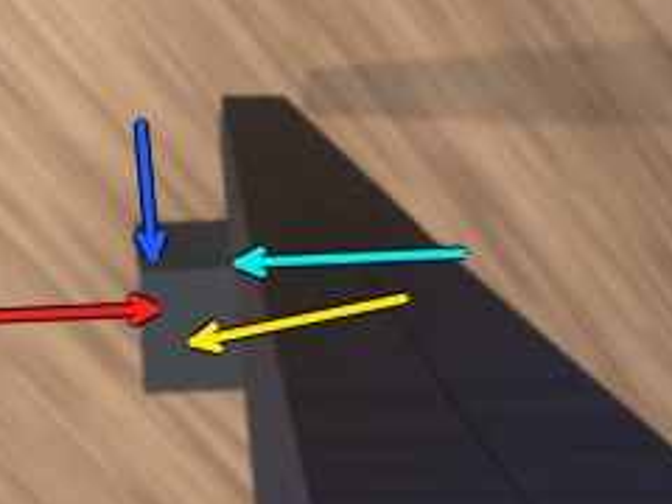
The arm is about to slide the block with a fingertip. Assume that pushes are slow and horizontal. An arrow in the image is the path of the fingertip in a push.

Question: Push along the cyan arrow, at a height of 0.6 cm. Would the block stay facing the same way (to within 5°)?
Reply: No

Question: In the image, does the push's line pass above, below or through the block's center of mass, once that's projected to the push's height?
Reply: Above it

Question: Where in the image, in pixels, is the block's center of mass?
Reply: [198, 303]

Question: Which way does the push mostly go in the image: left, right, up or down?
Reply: left

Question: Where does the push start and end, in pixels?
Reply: From [461, 252] to [239, 263]
